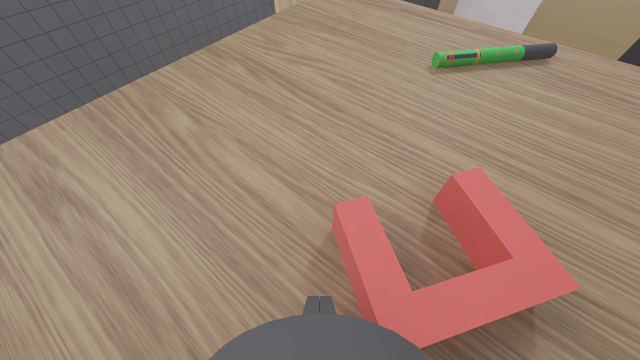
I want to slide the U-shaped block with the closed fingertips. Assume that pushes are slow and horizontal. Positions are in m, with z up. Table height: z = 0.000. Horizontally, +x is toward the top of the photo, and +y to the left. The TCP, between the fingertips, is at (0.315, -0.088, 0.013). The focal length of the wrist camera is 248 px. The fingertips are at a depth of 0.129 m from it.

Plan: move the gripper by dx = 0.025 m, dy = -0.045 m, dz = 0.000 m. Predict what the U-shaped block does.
It slides, and turns clockwise by about 10° (seen from above).

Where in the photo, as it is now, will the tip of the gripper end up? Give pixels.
(397, 257)

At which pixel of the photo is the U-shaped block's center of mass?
(441, 264)
